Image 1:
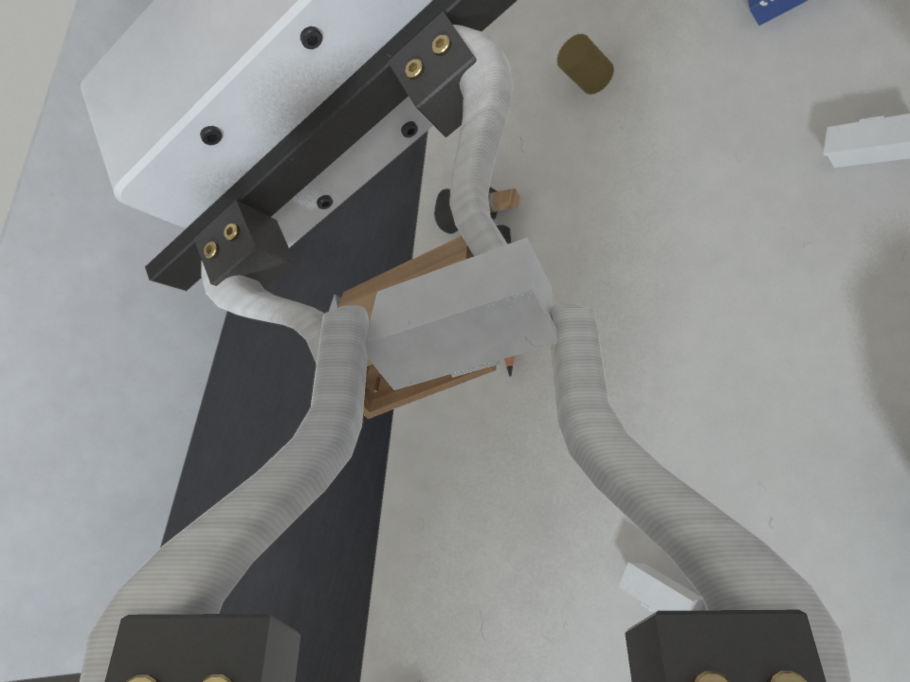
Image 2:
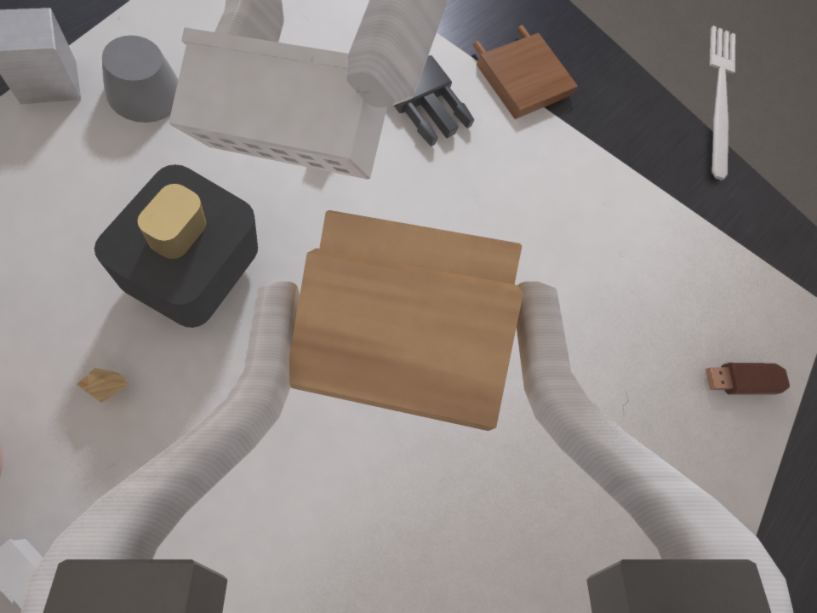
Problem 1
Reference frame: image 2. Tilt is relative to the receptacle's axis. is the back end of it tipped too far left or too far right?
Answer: right
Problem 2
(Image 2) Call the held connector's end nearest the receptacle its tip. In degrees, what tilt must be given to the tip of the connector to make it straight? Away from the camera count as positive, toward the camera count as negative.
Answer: +2°
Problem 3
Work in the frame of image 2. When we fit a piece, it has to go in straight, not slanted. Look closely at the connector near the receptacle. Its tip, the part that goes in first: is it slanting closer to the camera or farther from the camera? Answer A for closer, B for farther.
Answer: A
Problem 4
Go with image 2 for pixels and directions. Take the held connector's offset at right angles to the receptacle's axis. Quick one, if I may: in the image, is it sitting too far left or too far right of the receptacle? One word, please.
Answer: left
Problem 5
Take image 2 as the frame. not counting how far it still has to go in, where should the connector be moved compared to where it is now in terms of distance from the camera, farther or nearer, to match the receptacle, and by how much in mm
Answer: farther, 11 mm
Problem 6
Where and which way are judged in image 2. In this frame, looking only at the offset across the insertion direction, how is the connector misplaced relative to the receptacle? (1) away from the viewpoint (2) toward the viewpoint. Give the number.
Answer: 2
